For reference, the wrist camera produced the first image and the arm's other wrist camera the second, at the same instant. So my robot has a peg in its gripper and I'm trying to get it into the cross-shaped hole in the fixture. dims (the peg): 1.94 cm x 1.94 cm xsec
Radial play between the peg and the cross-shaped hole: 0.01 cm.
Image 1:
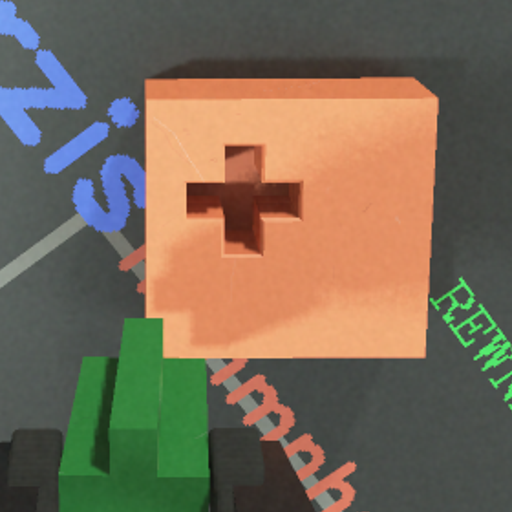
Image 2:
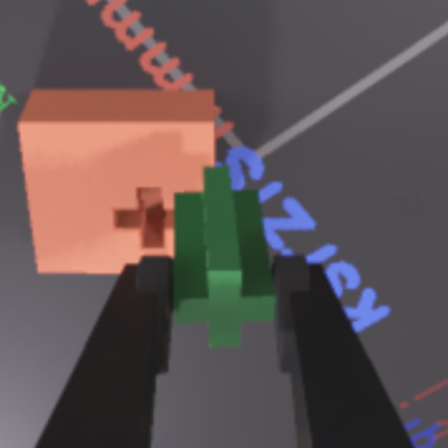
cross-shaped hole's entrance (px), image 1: (243, 201)
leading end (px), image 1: (144, 375)
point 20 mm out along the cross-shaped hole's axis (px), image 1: (254, 236)
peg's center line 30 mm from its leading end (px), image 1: (136, 466)
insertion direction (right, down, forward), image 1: [0.00, -0.23, 0.97]
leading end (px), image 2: (216, 202)
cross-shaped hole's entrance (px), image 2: (151, 219)
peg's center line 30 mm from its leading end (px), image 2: (222, 283)
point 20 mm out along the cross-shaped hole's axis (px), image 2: (146, 264)
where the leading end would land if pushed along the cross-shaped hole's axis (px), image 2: (216, 149)
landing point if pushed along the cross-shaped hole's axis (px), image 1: (143, 318)

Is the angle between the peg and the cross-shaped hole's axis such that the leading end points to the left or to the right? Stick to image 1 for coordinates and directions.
right

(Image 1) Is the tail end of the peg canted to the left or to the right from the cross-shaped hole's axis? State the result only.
left

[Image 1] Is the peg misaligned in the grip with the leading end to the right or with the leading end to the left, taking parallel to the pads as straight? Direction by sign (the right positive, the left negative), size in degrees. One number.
2.6

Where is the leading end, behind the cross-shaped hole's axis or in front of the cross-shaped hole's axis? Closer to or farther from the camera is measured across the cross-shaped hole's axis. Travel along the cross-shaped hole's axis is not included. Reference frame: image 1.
behind

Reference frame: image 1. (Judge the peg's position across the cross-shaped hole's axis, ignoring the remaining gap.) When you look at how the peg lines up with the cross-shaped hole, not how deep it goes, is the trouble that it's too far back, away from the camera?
Yes
